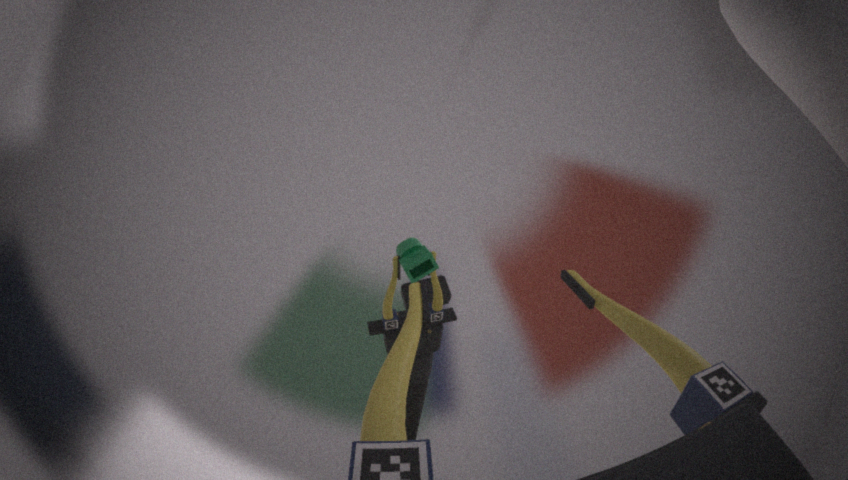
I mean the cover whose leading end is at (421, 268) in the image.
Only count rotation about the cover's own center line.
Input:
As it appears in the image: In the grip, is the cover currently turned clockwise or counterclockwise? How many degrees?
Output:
counterclockwise, 24.7°

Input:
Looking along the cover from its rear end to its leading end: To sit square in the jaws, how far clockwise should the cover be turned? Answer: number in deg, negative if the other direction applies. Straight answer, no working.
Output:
-24.7
